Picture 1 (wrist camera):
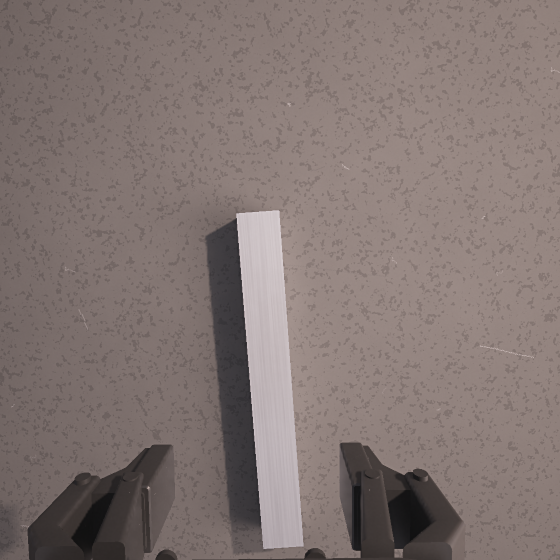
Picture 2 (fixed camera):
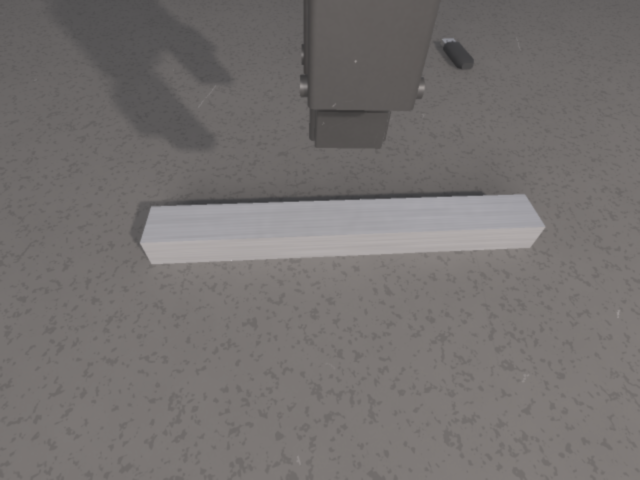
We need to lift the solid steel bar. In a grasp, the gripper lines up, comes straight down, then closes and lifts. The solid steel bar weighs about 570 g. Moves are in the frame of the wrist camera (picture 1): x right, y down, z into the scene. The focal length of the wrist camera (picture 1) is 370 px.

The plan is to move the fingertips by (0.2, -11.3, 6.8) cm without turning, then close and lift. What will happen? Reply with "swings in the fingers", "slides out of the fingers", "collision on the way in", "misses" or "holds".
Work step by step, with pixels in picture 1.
Open fingertips: (213, 208) and (323, 207)
Their height above the table: 0.8 cm
Way in: clear.
The fingers overlap it by 0.8 cm from their tips.
Width at the pads: 2.3 cm
Once gripped, the pads press on it head-on.
Weight: about 570 g
Center of mass: (271, 380), 9.4 cm horizontally from the middle of where it's gripped
That's more twist than the pads can resist.
Answer: swings in the fingers
